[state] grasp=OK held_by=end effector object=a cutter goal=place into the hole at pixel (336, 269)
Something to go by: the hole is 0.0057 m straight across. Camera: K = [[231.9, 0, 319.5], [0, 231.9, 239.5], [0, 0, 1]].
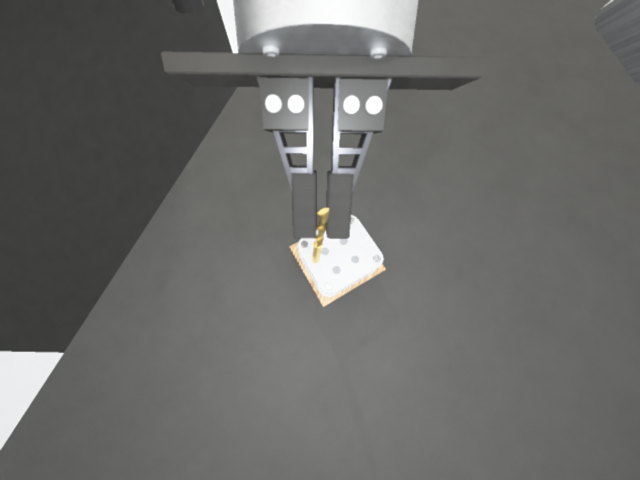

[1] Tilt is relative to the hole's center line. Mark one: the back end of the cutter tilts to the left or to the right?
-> right

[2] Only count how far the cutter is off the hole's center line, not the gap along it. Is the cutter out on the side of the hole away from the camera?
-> Yes

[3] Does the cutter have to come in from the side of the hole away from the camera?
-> Yes

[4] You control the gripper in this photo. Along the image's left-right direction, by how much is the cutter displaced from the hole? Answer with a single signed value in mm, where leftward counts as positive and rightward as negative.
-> +15.0 mm

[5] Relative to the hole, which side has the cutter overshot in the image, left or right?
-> Left

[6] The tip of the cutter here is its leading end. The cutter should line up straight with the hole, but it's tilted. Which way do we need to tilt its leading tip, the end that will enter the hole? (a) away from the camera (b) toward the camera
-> a

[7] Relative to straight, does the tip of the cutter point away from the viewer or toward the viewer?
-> toward

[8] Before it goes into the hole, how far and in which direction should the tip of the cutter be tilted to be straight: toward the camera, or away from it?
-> 3° away from the camera
